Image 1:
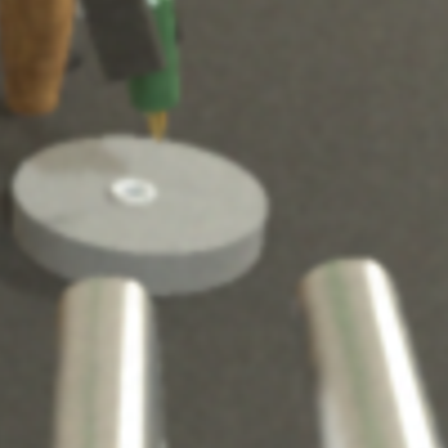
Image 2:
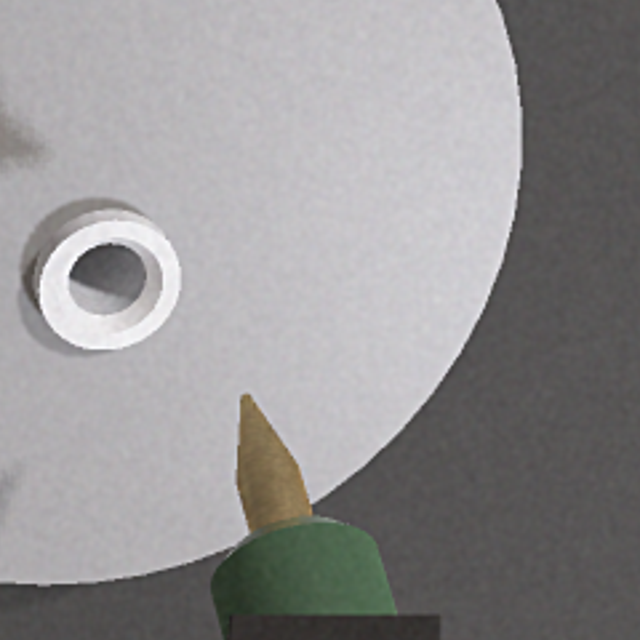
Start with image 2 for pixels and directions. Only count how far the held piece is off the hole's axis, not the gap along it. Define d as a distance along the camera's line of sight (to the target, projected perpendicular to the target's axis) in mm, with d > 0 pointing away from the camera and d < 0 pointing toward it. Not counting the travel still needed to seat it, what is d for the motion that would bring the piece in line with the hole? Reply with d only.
-4.1
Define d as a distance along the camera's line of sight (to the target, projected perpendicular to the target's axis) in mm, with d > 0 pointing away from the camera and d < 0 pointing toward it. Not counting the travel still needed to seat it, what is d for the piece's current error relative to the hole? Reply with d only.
4.1
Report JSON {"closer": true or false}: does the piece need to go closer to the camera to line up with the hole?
{"closer": true}
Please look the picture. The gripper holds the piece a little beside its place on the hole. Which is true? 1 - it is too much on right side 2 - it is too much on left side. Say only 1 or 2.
1
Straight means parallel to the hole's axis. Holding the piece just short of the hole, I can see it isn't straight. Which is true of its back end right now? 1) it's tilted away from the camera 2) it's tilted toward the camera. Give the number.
1
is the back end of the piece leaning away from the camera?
yes
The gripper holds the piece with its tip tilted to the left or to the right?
The tip is tilted to the right.
